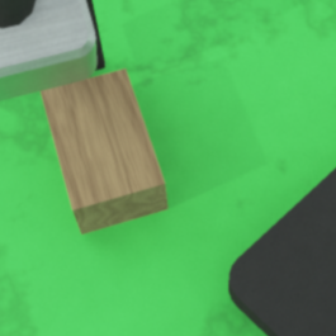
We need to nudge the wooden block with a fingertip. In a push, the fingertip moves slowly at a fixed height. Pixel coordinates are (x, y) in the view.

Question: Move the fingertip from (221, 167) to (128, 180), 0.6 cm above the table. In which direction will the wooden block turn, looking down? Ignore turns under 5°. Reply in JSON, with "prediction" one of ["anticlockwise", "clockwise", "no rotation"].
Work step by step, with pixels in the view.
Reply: In the view, it goes mostly left.
The center of mass is at (104, 150). Projected to the push's height, it's at (105, 155).
The push's line passes below the center of mass.
Pushing left, below the center of mass, turns it clockwise.
Answer: {"prediction": "clockwise"}
